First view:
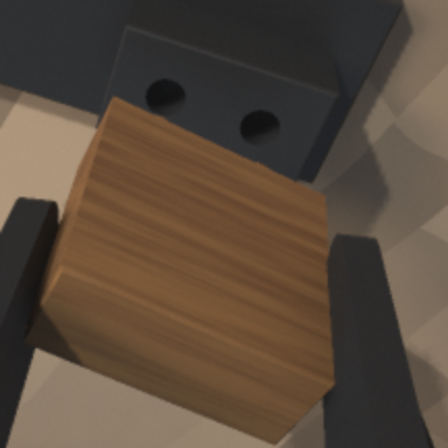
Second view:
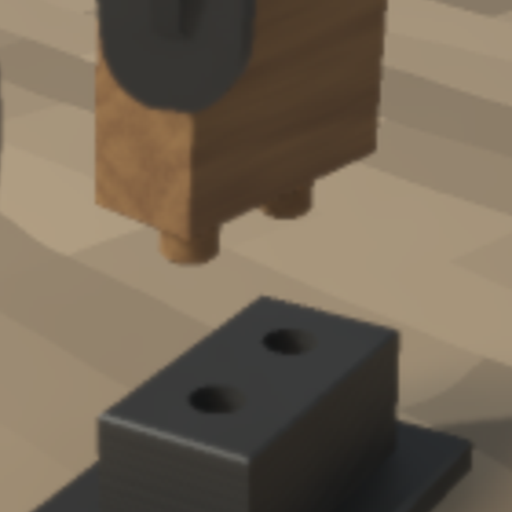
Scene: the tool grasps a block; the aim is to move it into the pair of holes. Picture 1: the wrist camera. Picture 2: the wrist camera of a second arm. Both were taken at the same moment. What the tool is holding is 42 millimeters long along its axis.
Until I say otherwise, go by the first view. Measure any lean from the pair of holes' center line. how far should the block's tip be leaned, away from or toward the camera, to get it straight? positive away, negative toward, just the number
+3°
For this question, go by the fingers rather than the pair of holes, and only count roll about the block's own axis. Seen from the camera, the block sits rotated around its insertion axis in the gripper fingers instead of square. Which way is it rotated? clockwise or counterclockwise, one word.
clockwise
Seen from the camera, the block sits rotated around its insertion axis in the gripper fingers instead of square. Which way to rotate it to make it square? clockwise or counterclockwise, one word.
counterclockwise
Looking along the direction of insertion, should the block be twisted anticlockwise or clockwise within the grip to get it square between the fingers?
anticlockwise
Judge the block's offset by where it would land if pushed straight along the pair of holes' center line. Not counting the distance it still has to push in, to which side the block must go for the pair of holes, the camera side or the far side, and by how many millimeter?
To the far side, 1.9 mm.
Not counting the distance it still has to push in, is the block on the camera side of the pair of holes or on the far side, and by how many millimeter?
On the camera side, 1.9 mm.
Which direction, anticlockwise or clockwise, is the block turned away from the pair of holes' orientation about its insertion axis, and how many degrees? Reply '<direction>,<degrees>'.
clockwise,8
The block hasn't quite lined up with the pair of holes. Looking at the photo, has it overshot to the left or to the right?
It has overshot to the left.
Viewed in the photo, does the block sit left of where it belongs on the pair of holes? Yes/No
Yes
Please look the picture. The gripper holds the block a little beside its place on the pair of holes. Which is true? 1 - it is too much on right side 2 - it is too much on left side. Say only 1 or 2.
2
